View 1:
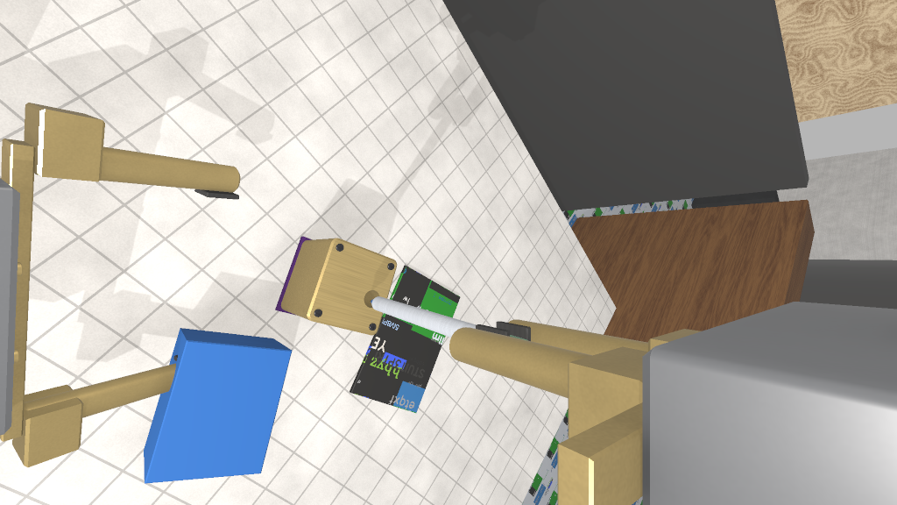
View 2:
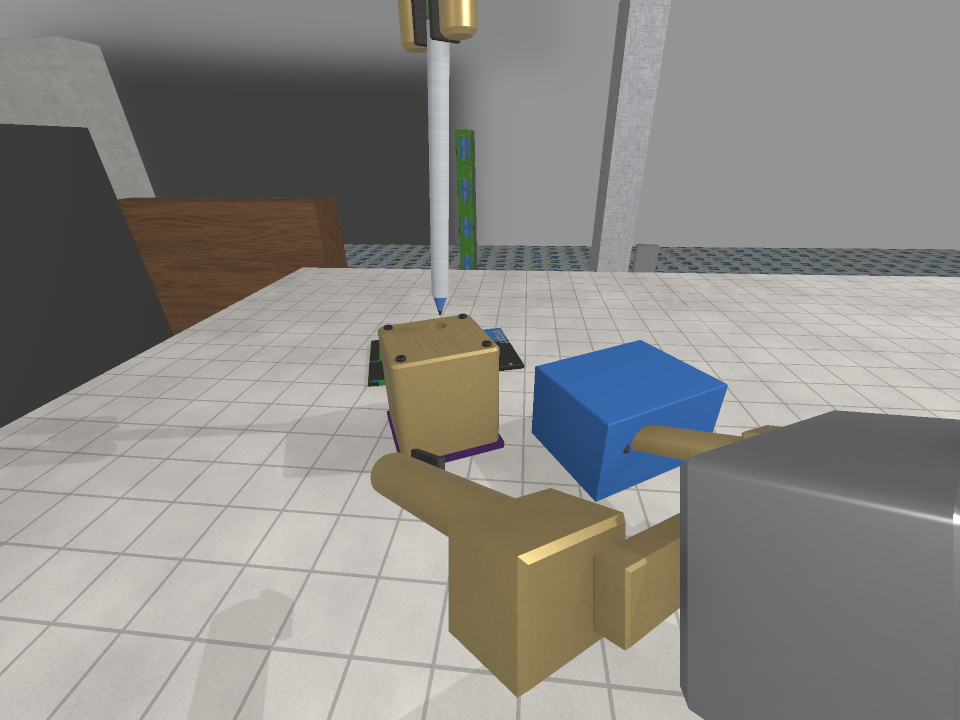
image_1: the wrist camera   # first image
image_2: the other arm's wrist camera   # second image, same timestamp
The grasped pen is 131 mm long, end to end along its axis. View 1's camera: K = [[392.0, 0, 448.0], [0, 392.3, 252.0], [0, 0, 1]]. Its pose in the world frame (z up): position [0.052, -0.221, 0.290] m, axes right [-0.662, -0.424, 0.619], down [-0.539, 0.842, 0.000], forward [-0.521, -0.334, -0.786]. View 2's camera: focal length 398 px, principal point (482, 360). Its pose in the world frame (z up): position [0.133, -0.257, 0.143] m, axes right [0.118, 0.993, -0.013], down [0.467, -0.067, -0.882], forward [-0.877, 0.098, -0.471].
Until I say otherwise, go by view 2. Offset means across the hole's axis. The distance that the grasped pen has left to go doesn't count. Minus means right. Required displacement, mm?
2.7 mm

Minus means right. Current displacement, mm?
-2.7 mm

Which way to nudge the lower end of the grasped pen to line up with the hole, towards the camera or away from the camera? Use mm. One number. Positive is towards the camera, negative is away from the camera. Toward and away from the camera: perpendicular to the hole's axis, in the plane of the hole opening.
-3.8

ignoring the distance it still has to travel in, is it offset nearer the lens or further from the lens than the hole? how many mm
nearer the lens, 3.8 mm

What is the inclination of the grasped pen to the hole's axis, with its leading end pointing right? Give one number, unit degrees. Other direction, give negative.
-3.2

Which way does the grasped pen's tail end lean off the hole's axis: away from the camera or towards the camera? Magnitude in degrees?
Towards, 1.1°
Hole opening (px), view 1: (372, 298)
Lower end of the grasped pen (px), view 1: (370, 301)
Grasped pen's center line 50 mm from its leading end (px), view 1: (411, 314)
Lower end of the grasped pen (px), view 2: (440, 315)
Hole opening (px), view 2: (435, 325)
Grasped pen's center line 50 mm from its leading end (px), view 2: (439, 212)
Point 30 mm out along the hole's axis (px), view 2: (431, 269)
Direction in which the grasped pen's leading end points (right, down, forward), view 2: [-0.04, 0.88, 0.48]
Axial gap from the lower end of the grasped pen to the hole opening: 7.4 mm
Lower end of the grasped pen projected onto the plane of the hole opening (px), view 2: (441, 328)
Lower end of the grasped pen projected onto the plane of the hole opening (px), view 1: (365, 299)

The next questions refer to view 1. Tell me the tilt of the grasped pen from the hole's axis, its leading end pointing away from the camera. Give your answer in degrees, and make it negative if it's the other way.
+2.0

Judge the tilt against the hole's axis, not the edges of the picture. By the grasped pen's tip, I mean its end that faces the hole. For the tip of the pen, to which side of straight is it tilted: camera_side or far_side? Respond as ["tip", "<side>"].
["tip", "far_side"]
